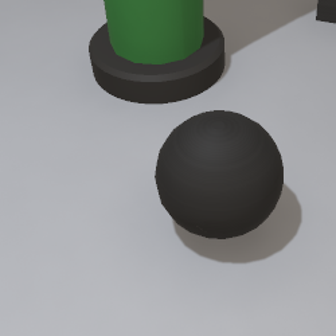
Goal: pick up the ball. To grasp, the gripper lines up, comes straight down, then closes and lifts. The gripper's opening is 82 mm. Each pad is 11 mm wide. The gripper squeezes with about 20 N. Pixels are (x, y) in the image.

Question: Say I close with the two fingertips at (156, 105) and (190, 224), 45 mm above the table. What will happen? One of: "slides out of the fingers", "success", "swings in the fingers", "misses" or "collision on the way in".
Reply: slides out of the fingers
